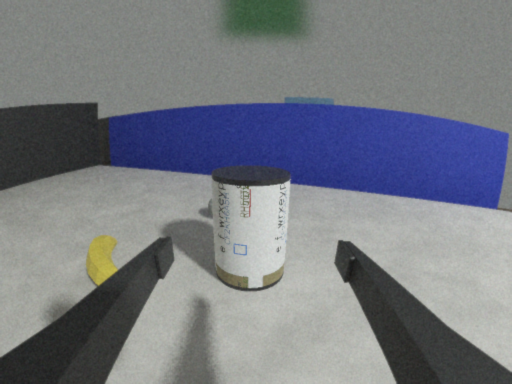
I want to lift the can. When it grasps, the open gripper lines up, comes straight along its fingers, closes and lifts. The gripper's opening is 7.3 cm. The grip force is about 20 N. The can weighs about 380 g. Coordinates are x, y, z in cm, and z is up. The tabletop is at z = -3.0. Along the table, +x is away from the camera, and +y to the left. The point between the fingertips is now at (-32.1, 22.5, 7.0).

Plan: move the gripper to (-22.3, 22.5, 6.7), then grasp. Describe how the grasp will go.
It slips out as the fingers close.
